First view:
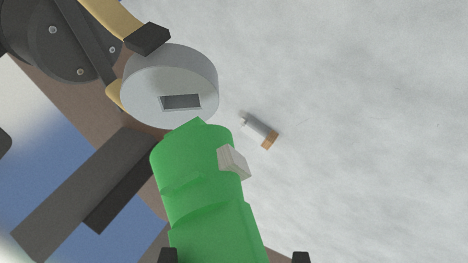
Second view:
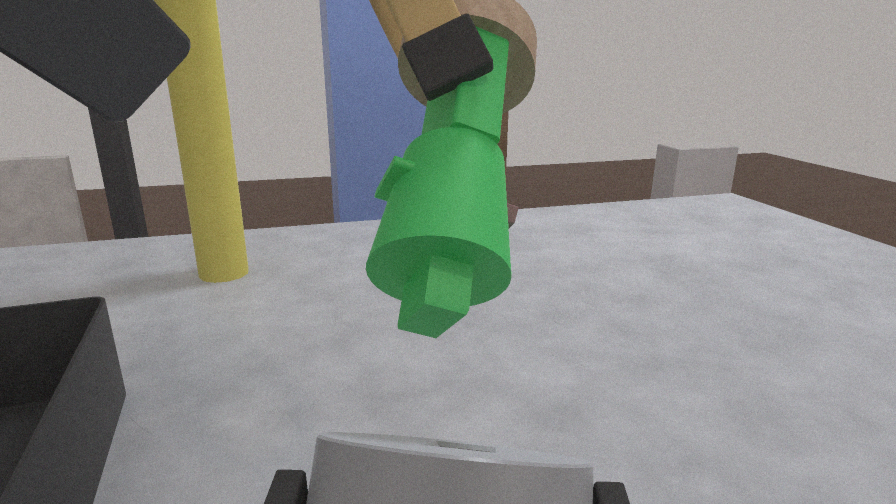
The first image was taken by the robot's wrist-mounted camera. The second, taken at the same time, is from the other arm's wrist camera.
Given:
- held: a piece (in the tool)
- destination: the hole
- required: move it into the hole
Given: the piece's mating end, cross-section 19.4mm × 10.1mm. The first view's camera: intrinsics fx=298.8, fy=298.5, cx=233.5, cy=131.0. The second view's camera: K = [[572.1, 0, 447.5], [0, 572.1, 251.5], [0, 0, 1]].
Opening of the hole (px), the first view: [180, 103]
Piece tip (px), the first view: [186, 129]
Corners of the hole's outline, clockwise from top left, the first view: [159, 97], [198, 94], [200, 108], [163, 110]
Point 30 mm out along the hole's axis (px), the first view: [178, 150]
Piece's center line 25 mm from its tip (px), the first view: [198, 176]
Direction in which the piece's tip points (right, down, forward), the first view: [-0.29, -0.79, 0.55]
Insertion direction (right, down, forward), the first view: [-0.07, -0.82, 0.57]
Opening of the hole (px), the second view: [462, 446]
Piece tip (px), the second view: [430, 322]
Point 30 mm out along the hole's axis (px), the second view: [475, 300]
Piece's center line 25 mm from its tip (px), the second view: [444, 226]
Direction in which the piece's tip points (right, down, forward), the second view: [-0.12, 0.87, -0.47]
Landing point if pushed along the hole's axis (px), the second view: [417, 440]
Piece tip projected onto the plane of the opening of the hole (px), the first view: [187, 90]

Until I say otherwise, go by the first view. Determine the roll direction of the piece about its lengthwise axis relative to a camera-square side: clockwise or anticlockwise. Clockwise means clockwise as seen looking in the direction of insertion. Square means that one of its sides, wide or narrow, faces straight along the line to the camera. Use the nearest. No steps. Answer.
Anticlockwise

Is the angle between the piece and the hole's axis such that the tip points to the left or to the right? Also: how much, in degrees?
12° left

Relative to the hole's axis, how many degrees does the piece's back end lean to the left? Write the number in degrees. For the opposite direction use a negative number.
-12

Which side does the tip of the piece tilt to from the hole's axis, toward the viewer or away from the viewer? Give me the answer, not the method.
Away

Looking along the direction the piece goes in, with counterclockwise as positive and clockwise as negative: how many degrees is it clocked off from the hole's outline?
25°

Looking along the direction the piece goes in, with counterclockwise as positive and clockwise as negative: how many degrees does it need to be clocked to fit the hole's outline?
-25°

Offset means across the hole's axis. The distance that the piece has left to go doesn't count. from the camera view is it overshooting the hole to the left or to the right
to the right

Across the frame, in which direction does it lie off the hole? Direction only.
right

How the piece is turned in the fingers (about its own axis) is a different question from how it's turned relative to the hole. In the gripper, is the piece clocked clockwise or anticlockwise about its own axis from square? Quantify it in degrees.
27° anticlockwise

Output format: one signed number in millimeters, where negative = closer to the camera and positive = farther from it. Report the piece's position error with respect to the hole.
-10.6

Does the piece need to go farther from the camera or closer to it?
Farther from the camera, by 10.6 mm.

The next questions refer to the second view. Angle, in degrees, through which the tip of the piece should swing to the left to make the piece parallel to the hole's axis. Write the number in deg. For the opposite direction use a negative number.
-1
